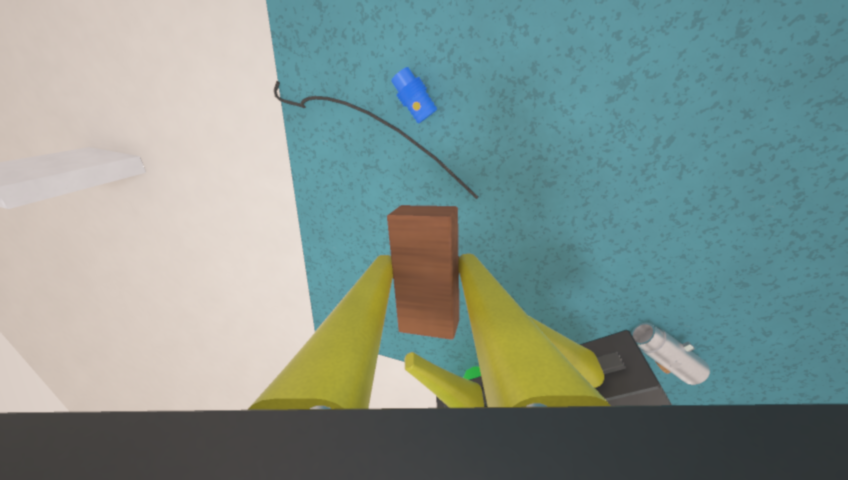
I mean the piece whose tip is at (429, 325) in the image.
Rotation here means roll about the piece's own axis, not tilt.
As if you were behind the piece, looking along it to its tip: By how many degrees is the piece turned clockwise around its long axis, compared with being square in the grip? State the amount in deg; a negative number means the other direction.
16
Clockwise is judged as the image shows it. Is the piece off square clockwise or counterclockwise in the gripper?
clockwise
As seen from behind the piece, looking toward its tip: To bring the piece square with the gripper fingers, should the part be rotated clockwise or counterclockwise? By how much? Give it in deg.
16° counterclockwise
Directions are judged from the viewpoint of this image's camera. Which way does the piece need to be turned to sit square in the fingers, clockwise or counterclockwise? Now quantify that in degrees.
16° counterclockwise
